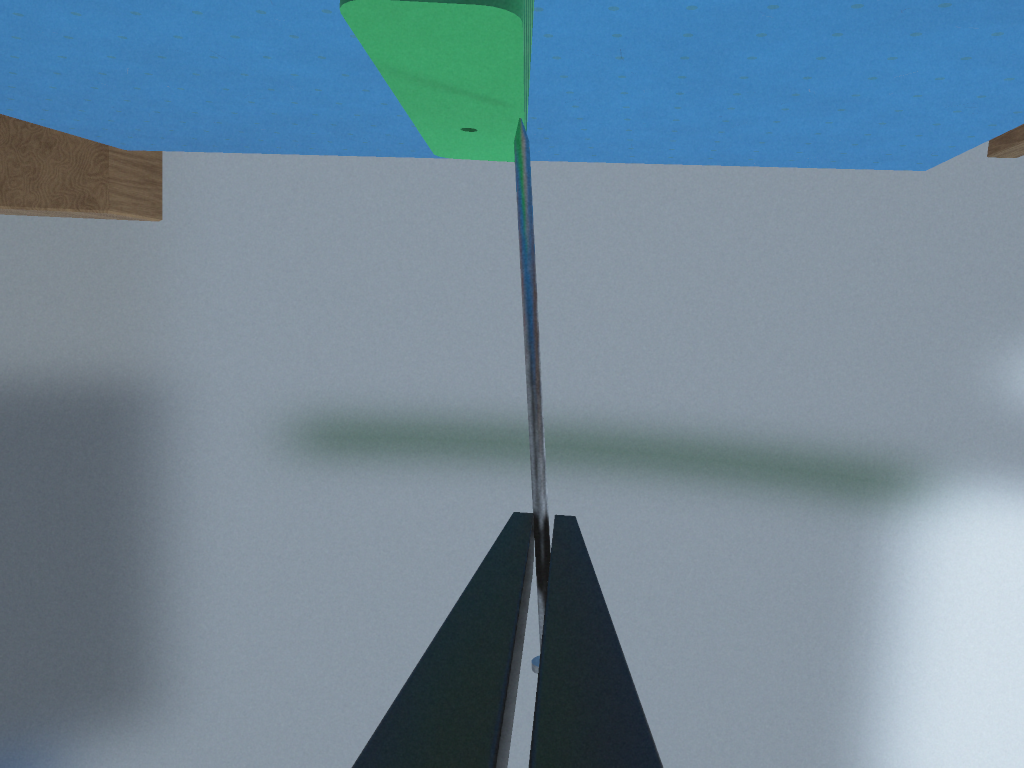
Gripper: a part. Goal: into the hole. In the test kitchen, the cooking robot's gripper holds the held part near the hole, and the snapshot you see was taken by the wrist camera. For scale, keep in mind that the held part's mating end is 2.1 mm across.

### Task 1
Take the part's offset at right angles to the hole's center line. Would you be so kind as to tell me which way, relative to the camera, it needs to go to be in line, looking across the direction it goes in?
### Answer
Away from the camera
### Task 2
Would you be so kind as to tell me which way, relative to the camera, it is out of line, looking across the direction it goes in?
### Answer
Toward the camera
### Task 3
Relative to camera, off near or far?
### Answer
Near
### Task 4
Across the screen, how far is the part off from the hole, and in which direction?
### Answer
7.0 mm to the right
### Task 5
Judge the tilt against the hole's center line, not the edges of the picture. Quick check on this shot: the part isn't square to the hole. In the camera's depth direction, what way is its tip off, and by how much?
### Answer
Away from the camera, 6°
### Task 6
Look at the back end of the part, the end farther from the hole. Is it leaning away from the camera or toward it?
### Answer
Toward it
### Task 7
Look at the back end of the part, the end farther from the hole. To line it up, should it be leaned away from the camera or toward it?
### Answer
Away
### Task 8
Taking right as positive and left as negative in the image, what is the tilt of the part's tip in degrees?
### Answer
-6°
